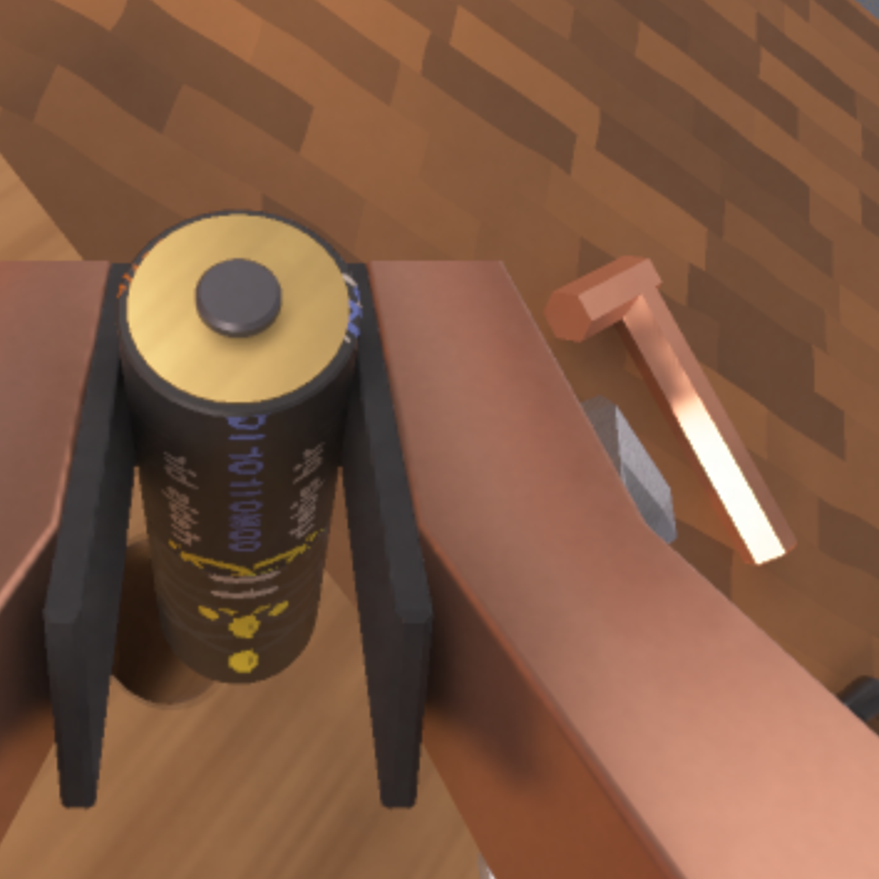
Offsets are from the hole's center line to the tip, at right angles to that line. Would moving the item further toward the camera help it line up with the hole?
Yes
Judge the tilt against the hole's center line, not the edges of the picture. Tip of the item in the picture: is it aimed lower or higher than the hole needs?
lower
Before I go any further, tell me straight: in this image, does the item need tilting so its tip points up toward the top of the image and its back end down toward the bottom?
Yes
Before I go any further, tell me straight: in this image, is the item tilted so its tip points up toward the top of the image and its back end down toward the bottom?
No
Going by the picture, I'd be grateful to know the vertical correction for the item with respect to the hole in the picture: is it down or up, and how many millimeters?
Up, 0.8 mm
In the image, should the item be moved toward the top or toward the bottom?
Top
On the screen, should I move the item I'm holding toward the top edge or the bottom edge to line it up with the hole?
top
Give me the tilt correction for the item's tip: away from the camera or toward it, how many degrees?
Toward the camera, 27°
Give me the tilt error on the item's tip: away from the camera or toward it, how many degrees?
Away from the camera, 27°
